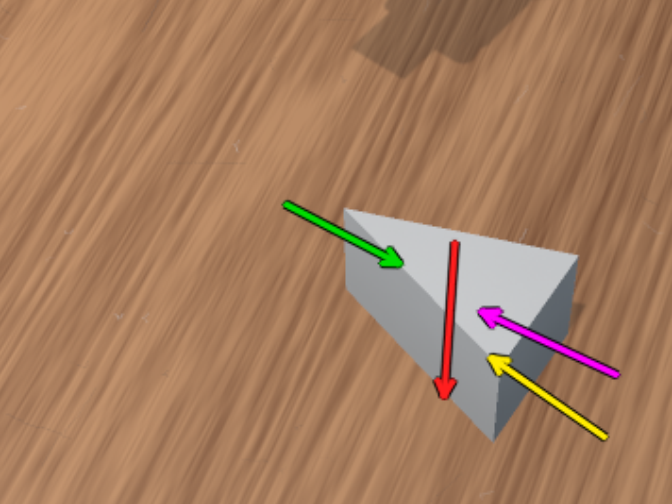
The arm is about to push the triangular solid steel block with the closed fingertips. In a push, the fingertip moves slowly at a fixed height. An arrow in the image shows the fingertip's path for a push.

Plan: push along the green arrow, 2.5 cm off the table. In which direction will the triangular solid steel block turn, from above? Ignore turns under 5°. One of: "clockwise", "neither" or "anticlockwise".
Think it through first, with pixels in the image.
The push goes from [286, 204] to [399, 263].
In the image, it goes mostly right.
The center of mass is at [470, 315]. Projected to the push's height, it's at [471, 303].
The push's line passes through the center of mass.
Pushing right, through the center of mass, slides it with almost no turn.
Answer: neither
